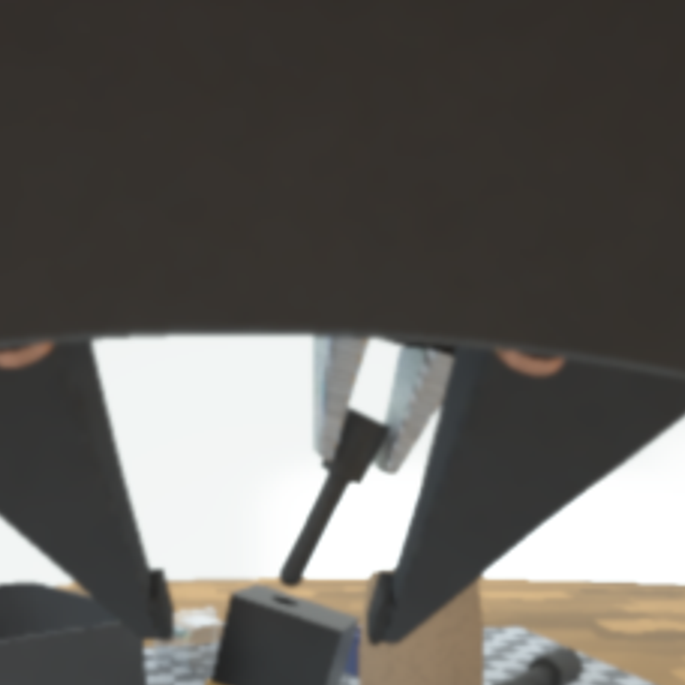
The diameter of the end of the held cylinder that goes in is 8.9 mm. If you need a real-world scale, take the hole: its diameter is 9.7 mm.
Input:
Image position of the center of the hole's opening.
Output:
(285, 601)

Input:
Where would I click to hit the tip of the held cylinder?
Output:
(285, 585)

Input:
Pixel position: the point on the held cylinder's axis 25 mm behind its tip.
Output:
(317, 522)

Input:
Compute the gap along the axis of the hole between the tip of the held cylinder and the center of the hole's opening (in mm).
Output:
5.9 mm

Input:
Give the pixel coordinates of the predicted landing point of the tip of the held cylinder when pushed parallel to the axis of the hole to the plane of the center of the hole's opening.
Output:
(281, 601)

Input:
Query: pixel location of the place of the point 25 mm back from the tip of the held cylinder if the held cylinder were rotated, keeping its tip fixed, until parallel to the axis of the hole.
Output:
(303, 516)

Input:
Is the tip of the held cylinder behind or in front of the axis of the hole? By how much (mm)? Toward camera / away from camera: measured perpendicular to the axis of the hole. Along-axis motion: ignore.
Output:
Can't tell exactly from this view: somewhere between 13.0 mm in front and 6.0 mm behind. A closer look or another angle would help.

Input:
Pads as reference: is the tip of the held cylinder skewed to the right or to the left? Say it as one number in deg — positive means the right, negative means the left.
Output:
-11

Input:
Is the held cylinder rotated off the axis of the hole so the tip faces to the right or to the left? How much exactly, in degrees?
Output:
left, 11 degrees

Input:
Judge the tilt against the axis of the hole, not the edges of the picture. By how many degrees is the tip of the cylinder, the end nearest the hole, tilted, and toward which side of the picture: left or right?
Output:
11° to the left

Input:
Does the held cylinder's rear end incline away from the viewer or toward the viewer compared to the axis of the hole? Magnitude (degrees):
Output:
toward, 3 degrees
